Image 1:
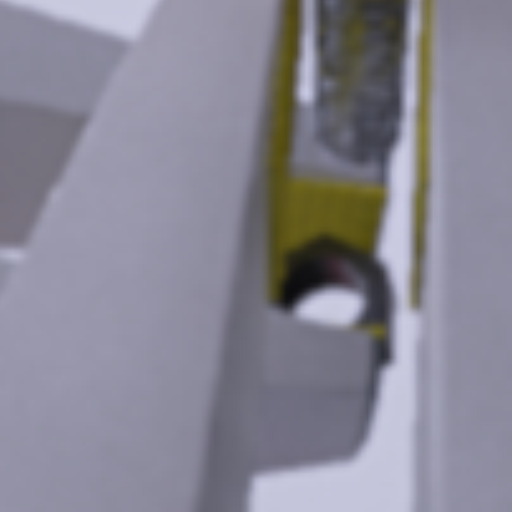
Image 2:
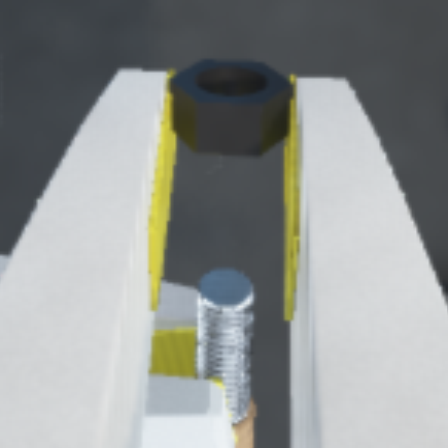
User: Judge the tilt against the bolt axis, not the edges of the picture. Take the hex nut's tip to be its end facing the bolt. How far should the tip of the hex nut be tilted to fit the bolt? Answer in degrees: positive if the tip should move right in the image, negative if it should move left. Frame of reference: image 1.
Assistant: +11.0°
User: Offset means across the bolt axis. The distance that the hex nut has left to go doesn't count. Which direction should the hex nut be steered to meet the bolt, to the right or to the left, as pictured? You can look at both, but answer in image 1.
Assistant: It should be steered to the right.
